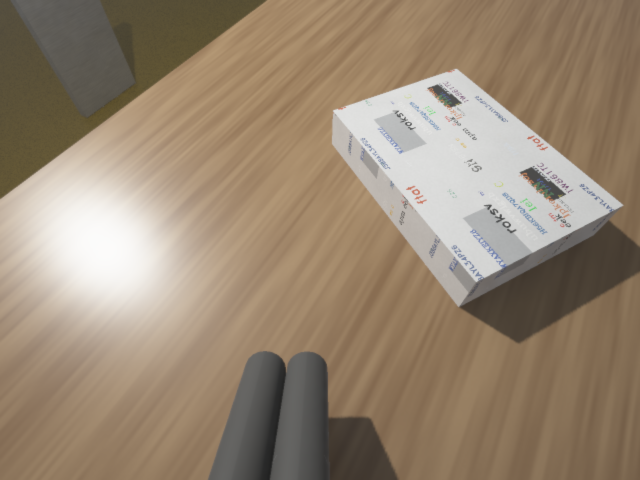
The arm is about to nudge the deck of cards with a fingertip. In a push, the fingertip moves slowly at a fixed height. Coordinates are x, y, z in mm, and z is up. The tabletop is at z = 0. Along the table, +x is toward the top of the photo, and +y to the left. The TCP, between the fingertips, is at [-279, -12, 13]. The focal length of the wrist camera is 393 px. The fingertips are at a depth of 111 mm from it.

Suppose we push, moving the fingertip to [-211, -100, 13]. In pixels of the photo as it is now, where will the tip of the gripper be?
[527, 190]

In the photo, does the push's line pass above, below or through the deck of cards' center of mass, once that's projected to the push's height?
Below it

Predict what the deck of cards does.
It slides, and turns counterclockwise by about 45° (seen from above).

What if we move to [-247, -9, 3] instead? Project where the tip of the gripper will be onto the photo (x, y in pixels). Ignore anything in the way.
[283, 287]

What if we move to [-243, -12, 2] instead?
[293, 277]

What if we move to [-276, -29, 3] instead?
[344, 370]
